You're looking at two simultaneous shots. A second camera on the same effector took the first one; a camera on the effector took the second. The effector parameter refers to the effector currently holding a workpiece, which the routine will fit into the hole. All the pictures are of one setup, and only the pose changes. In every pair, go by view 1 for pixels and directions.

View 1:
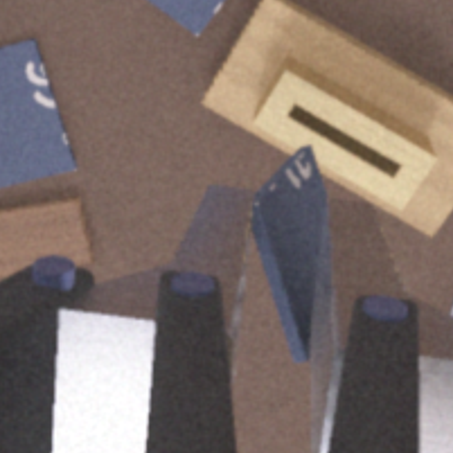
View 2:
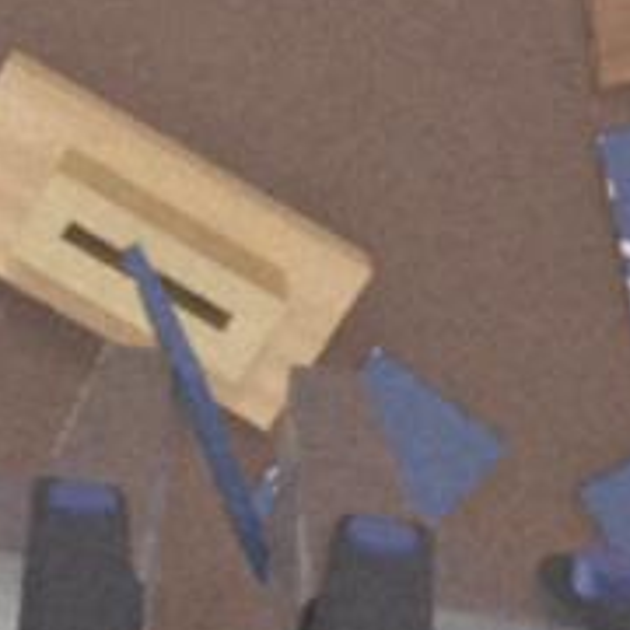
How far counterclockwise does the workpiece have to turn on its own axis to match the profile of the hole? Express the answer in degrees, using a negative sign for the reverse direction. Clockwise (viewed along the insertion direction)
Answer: 41
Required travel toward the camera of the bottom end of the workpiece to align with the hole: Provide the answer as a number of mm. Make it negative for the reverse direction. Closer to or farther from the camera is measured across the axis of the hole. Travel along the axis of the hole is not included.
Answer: 2
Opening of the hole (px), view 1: x=344, y=141
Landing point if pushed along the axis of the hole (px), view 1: x=323, y=154
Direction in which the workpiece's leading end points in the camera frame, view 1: [0.36, -0.18, 0.92]
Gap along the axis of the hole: 29 mm

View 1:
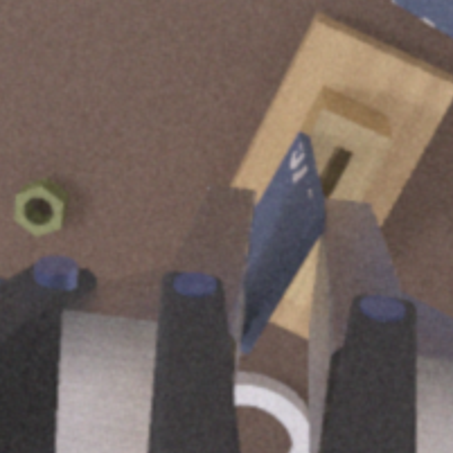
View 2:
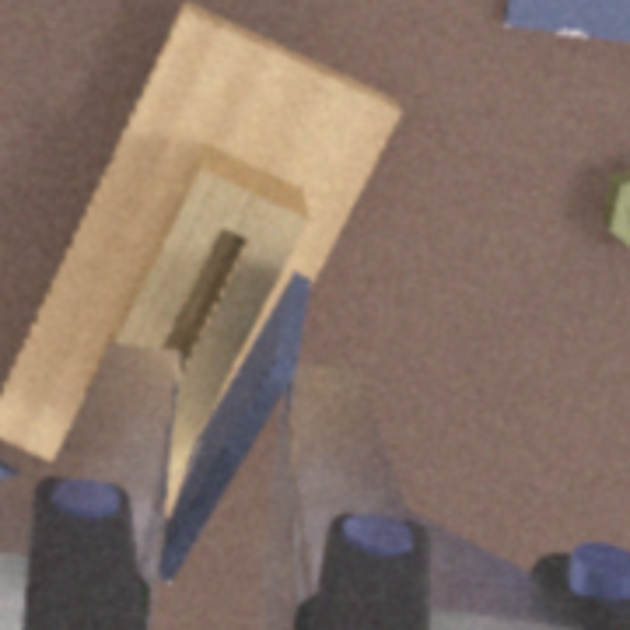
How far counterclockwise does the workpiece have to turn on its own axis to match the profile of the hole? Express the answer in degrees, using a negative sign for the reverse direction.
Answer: 3
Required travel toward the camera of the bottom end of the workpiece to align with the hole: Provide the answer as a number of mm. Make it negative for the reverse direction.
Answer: -3
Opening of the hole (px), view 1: x=312, y=210
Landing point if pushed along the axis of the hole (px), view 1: x=271, y=189
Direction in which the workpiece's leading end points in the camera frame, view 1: [0.04, -0.30, 0.95]
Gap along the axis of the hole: 0 mm

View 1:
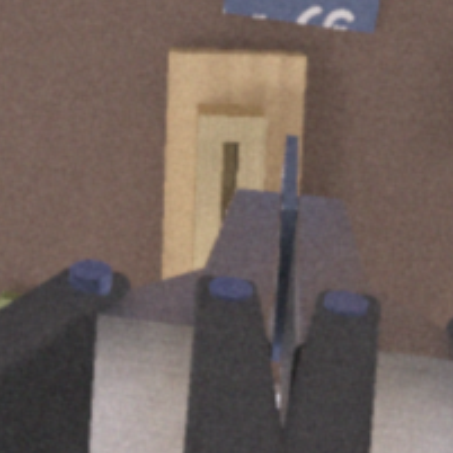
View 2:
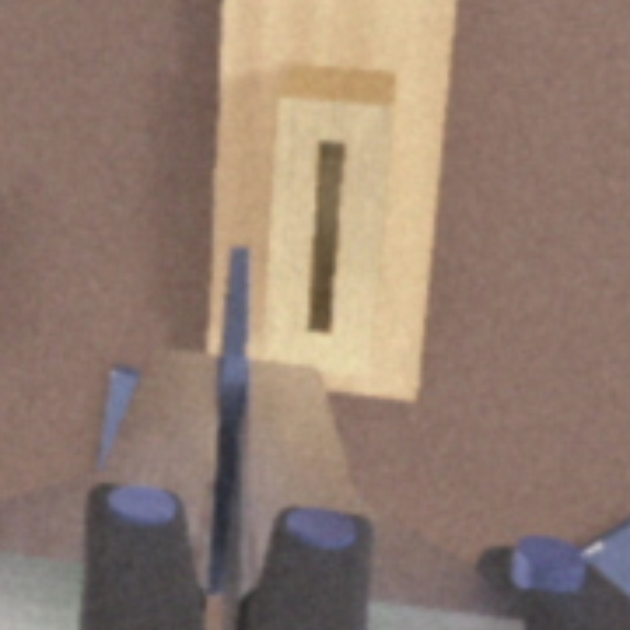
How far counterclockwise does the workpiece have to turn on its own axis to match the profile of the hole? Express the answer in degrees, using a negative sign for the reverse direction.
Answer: 3
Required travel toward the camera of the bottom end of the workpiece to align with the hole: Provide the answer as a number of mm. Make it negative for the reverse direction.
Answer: -3
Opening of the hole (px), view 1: x=229, y=205
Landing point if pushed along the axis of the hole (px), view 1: x=275, y=174
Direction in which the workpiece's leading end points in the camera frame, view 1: [0.12, -0.24, 0.96]
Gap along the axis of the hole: 18 mm

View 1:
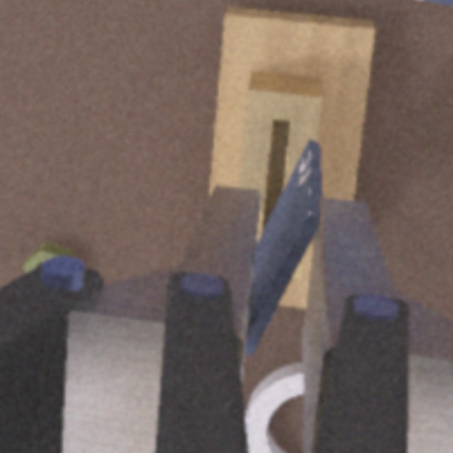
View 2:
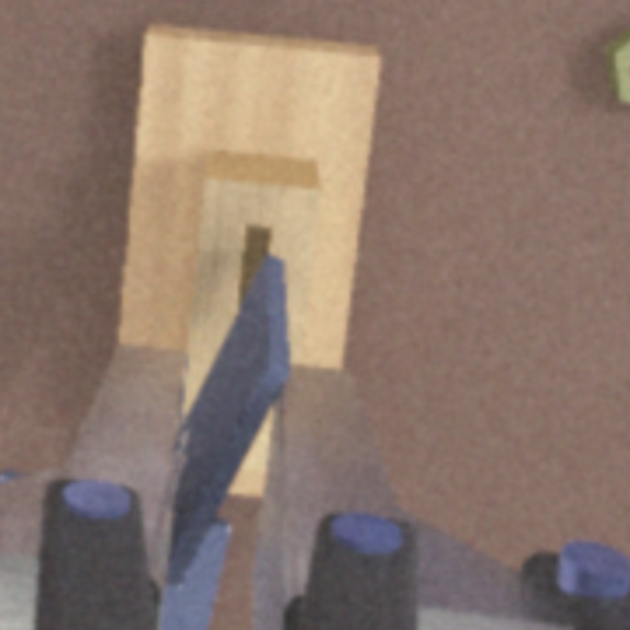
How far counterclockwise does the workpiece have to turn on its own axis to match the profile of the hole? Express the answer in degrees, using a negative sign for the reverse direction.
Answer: 19
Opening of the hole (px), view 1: x=275, y=186
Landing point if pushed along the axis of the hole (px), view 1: x=285, y=187
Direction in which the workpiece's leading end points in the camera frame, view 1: [0.12, -0.24, 0.96]
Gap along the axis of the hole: 6 mm

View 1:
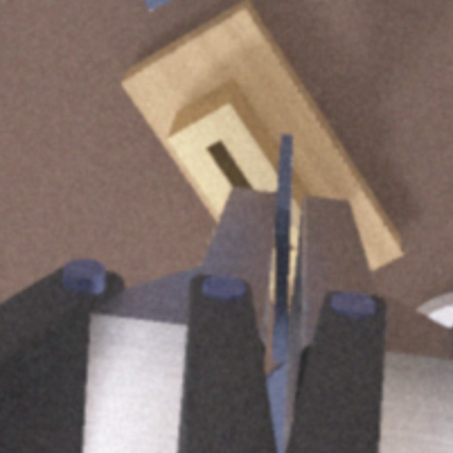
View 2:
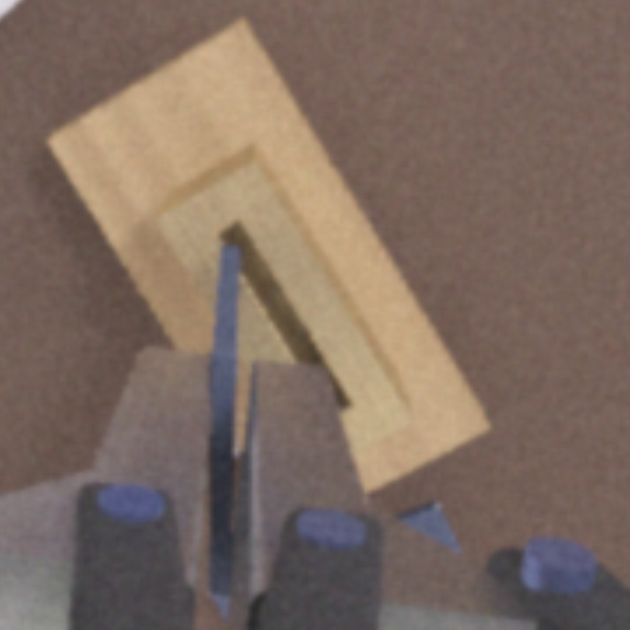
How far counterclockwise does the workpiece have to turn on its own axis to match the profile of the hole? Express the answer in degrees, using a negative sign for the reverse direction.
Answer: 32
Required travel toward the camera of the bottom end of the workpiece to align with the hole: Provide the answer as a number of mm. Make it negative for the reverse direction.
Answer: -3
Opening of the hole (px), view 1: x=250, y=199
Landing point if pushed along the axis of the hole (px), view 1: x=285, y=189
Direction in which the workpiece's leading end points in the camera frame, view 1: [0.12, -0.24, 0.96]
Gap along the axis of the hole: 4 mm

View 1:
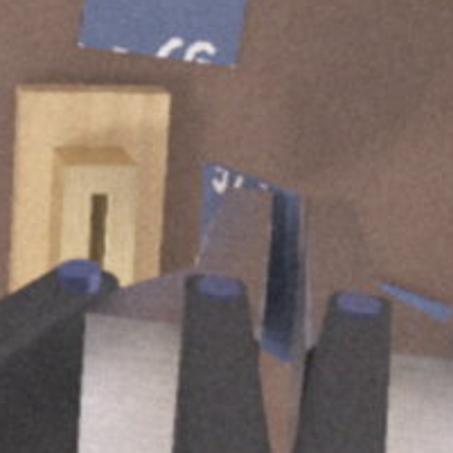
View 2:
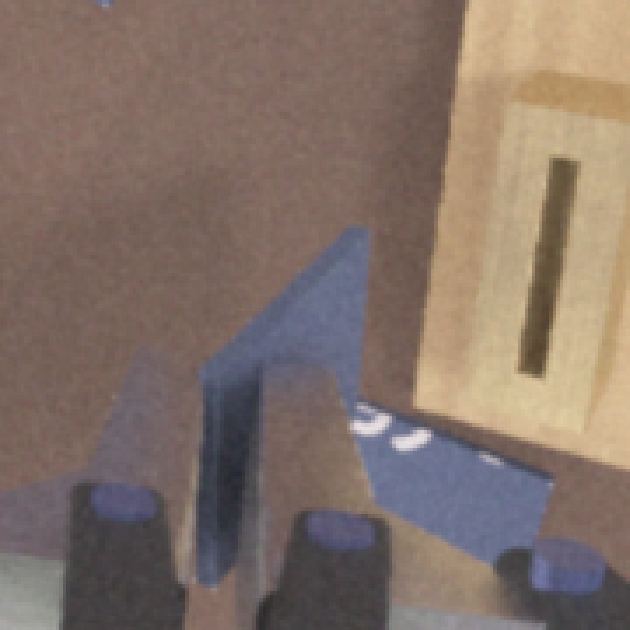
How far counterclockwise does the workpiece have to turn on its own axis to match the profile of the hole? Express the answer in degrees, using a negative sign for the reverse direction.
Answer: 0
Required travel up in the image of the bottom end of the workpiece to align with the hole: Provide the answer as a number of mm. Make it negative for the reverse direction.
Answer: -7
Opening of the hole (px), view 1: x=96, y=262
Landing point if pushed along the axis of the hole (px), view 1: x=193, y=216
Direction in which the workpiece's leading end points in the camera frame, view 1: [-0.36, -0.04, 0.93]
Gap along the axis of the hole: 8 mm
